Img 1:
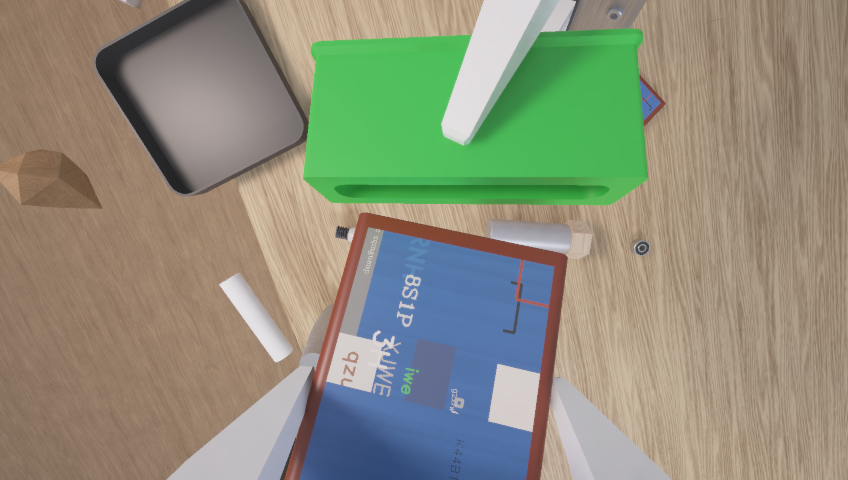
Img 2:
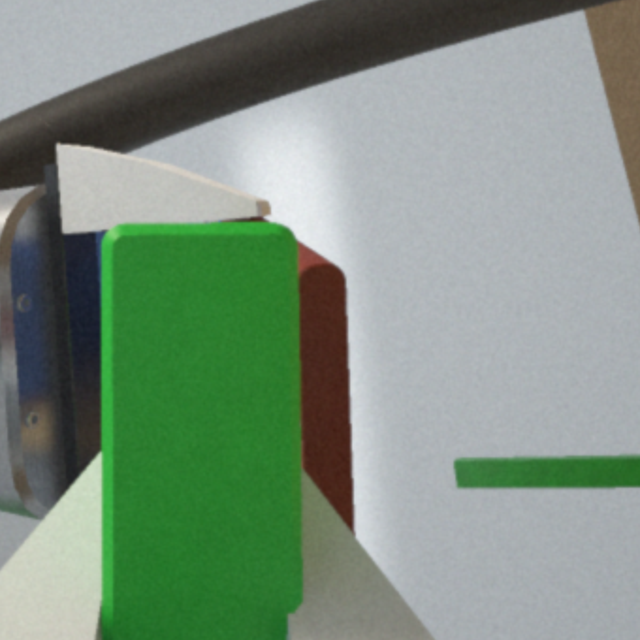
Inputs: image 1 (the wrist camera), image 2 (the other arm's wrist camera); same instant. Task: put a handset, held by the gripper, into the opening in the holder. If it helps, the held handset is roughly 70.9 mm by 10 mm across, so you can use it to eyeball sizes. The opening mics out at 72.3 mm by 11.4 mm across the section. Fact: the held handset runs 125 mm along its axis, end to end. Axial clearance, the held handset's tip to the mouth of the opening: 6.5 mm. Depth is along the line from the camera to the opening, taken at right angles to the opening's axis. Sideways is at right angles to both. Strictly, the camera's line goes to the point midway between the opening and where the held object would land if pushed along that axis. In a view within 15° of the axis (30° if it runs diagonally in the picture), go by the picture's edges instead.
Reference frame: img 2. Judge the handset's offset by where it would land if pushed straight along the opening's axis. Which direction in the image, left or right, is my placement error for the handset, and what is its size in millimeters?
Right, 24.9 mm

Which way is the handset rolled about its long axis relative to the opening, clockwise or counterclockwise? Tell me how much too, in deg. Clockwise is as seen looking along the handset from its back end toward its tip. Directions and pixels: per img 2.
clockwise, 4.2°

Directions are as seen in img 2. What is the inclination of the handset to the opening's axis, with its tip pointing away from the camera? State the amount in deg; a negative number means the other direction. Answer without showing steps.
11.0

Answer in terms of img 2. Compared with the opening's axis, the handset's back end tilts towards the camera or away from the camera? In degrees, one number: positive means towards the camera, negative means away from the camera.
11.0
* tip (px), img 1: (461, 236)
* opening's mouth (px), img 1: (466, 192)
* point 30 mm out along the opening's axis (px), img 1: (464, 305)
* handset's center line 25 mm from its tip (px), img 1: (446, 309)
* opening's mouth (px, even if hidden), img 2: (190, 464)
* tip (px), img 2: (327, 443)
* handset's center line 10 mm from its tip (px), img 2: (312, 420)
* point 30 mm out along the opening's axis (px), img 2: (185, 418)
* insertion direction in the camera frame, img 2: [0.04, -0.05, -1.00]
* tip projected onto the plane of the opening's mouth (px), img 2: (336, 454)
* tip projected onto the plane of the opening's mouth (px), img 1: (461, 217)
